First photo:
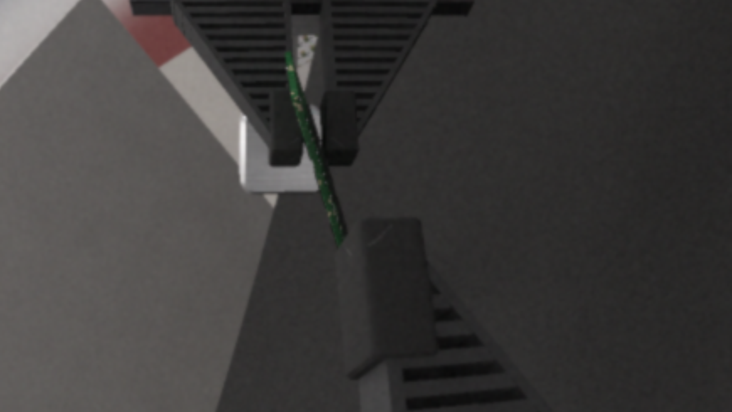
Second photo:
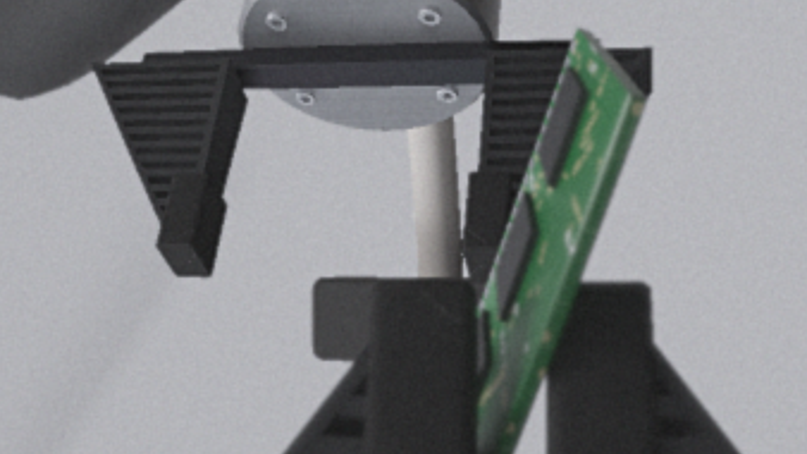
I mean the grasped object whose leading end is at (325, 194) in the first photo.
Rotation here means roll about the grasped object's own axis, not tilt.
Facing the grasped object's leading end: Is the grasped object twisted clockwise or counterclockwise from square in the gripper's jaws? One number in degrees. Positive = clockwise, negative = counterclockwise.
-19

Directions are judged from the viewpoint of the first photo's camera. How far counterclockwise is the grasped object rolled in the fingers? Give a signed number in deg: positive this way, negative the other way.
19

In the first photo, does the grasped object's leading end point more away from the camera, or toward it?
toward

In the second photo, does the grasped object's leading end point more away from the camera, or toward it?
away

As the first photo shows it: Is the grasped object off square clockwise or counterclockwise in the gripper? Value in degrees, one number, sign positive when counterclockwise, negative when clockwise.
19

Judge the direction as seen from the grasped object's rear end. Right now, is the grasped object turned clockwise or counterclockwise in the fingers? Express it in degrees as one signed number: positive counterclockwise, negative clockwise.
-19
